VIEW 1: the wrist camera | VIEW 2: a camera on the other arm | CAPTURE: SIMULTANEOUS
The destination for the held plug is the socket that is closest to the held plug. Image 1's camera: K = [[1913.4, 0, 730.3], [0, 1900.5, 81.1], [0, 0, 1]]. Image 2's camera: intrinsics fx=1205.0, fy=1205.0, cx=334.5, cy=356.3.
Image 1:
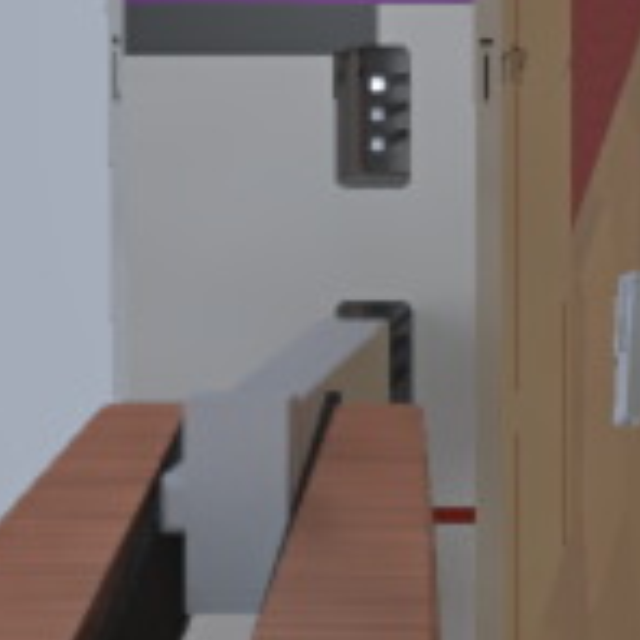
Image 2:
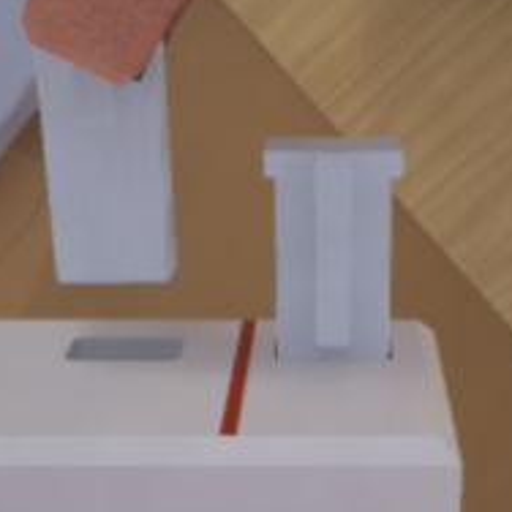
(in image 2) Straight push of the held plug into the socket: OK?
Yes. It's lined up and straight, so guide it straight in.
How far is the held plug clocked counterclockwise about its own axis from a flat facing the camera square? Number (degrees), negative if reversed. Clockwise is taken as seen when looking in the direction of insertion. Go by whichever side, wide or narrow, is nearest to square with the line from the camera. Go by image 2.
-11
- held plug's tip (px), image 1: (354, 388)
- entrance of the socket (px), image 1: (374, 371)
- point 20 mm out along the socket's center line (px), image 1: (305, 444)
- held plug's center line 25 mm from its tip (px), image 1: (254, 489)
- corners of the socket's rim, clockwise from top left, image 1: (335, 300), (411, 300), (412, 442), (336, 442)
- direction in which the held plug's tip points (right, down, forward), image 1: [0.01, -0.04, 1.00]
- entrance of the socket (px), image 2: (126, 348)
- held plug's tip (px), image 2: (118, 275)
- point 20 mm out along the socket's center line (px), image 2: (109, 105)
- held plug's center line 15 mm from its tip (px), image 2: (103, 86)
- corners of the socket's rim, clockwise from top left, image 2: (74, 337), (187, 337), (180, 360), (61, 360)
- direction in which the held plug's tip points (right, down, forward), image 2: [0.01, 0.93, 0.38]
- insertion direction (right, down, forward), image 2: [0.00, 0.93, 0.38]
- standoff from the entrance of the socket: 6.4 mm
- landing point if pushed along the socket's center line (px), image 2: (123, 348)
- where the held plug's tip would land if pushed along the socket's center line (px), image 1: (374, 368)
